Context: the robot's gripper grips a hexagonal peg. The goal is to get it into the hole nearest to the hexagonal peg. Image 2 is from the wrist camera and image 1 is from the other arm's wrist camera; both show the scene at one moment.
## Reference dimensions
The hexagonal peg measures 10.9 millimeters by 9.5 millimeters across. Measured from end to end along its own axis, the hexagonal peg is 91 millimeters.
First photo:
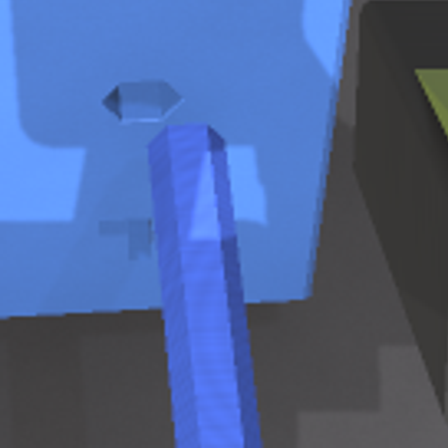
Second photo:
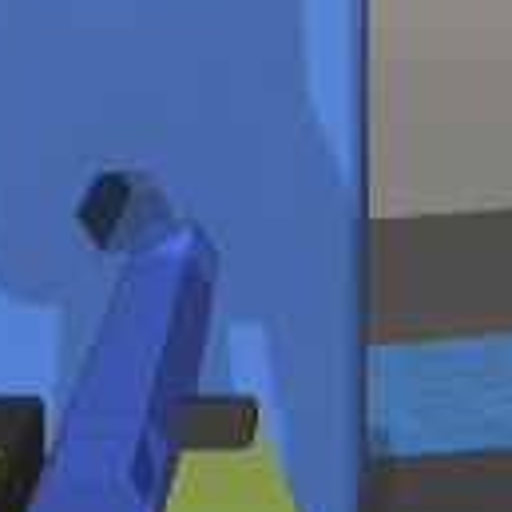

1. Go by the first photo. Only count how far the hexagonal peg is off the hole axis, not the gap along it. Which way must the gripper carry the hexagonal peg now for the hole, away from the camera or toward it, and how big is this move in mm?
Toward the camera, 4.9 mm.

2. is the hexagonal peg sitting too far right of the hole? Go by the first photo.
yes

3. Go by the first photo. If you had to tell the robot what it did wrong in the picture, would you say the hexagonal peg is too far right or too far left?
I'd say it's too far right.
